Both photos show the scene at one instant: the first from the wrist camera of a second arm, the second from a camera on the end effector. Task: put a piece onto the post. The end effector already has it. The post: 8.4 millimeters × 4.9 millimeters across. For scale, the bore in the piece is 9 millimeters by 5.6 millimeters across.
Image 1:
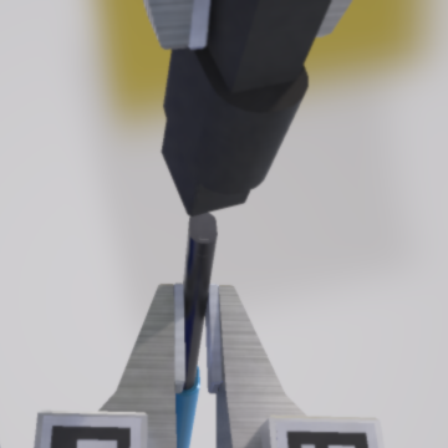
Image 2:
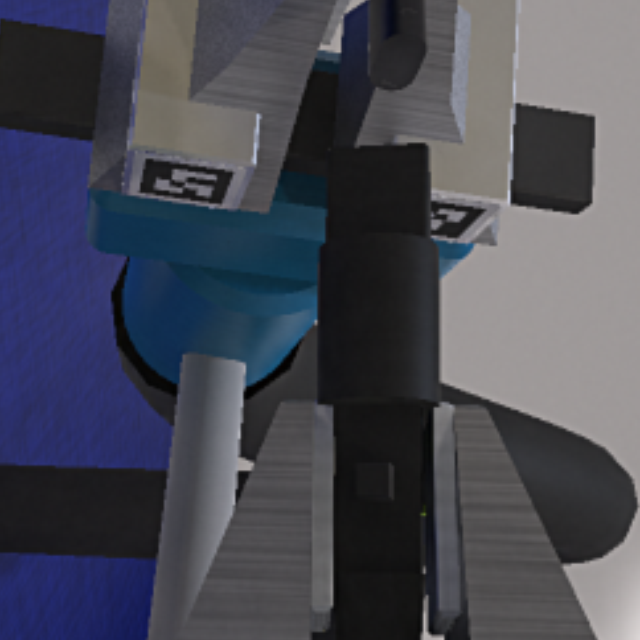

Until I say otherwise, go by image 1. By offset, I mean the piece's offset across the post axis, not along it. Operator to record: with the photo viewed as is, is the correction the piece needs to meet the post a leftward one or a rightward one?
Rightward
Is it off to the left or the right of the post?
left
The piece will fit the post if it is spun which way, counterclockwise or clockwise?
clockwise
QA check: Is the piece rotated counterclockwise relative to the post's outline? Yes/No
Yes
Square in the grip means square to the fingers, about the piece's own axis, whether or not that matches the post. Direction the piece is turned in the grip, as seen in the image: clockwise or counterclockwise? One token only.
counterclockwise
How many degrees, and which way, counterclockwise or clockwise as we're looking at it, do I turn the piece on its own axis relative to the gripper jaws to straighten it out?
9 degrees clockwise
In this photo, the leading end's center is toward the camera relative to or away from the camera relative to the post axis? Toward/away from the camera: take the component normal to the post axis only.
Toward
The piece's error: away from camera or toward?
Toward the camera.
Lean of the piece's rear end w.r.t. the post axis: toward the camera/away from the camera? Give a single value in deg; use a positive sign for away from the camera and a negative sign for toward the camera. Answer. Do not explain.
-16
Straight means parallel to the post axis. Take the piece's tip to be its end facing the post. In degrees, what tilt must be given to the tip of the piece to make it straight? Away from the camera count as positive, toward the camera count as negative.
-16°
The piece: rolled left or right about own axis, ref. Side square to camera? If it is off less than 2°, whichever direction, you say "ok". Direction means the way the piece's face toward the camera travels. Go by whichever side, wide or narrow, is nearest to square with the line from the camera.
Right
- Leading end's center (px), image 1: (202, 176)
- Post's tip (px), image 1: (203, 227)
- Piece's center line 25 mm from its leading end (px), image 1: (240, 44)
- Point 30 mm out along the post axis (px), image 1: (223, 62)
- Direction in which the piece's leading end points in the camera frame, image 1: [-0.07, 0.39, 0.92]
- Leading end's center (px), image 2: (381, 169)
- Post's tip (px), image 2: (397, 63)
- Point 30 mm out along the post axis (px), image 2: (402, 309)
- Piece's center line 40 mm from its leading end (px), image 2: (380, 565)
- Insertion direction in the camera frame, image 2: [0.04, -0.91, 0.41]
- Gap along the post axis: 12.5 mm
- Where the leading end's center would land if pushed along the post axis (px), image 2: (380, 74)
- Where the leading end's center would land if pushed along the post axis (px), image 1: (196, 234)
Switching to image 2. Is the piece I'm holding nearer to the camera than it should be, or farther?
It's farther than it should be.
